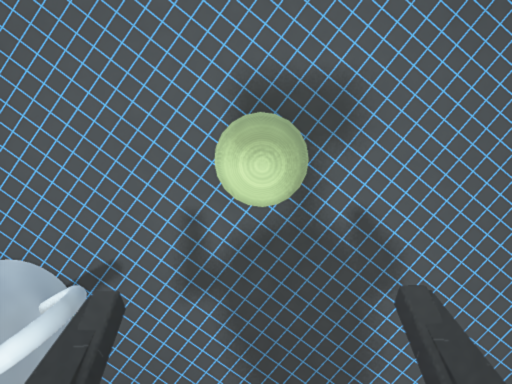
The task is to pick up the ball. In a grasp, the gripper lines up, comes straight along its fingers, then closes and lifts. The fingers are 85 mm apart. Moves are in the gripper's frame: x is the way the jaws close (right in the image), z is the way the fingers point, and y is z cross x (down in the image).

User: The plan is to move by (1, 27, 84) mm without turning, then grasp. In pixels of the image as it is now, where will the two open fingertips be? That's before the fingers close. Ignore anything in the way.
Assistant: (182, 205) and (336, 202)

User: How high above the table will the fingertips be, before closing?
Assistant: 17 mm

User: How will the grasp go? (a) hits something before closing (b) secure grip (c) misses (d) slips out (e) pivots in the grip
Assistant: d

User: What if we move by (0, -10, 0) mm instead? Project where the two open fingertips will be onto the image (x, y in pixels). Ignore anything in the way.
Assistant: (115, 278) and (403, 272)

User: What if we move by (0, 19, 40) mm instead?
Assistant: (161, 253) and (356, 249)
